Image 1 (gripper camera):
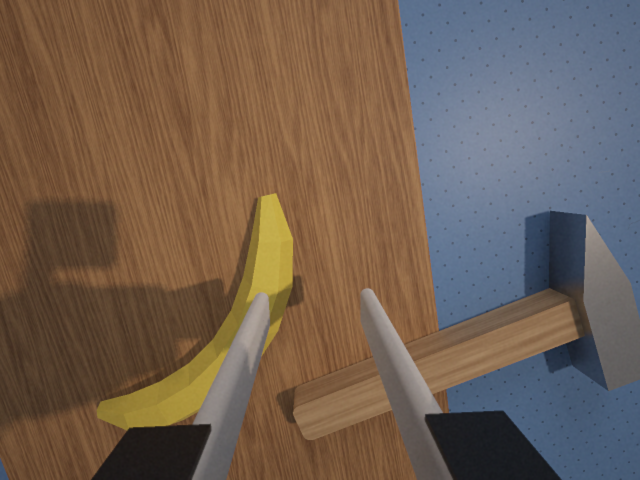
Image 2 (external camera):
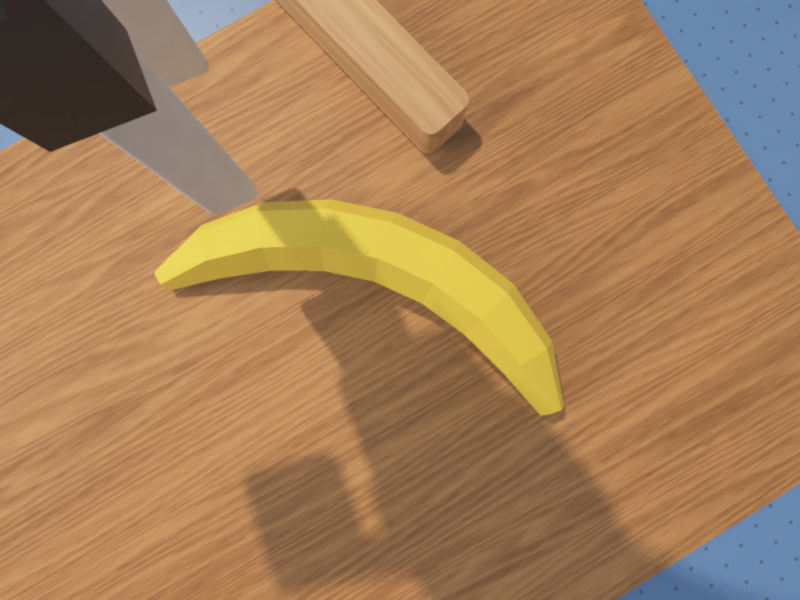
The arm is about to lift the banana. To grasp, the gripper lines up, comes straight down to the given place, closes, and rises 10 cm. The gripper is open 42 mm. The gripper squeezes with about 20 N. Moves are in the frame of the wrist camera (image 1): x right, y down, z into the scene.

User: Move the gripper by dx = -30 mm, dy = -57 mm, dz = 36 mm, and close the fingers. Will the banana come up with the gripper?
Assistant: No.

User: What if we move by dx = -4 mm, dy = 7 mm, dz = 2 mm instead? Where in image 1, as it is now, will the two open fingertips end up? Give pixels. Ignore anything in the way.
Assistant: (261, 325) and (351, 321)

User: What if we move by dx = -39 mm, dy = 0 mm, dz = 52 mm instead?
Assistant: (219, 292) and (287, 290)
